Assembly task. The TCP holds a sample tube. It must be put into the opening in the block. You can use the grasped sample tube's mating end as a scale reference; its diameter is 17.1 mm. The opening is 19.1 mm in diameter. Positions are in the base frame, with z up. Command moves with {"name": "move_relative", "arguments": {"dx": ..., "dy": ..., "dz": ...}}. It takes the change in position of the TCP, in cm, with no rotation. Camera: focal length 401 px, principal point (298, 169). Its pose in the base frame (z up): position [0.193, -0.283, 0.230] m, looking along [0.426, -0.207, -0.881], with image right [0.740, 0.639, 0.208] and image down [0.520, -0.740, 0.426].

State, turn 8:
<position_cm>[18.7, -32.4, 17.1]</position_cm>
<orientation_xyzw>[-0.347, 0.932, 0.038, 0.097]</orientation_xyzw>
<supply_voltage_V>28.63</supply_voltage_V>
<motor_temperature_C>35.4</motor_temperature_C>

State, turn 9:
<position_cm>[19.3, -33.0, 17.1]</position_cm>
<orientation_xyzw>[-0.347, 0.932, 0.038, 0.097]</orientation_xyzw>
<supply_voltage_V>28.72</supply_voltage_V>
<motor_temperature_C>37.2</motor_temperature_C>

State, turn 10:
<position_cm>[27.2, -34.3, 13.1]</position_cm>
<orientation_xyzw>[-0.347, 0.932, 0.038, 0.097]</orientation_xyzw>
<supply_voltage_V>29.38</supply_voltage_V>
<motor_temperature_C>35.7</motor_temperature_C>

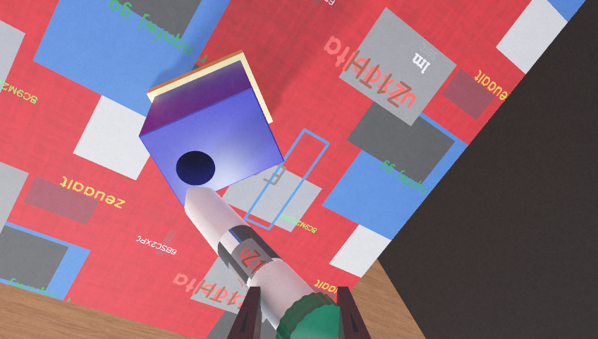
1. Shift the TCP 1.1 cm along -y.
{"name": "move_relative", "arguments": {"dx": 0.0, "dy": -1.1, "dz": 0.0}}

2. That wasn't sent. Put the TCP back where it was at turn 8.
{"name": "move_relative", "arguments": {"dx": -8.5, "dy": 1.9, "dz": 4.0}}

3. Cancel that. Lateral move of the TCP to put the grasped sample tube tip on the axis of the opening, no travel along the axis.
{"name": "move_relative", "arguments": {"dx": -0.4, "dy": 1.1, "dz": 0.0}}
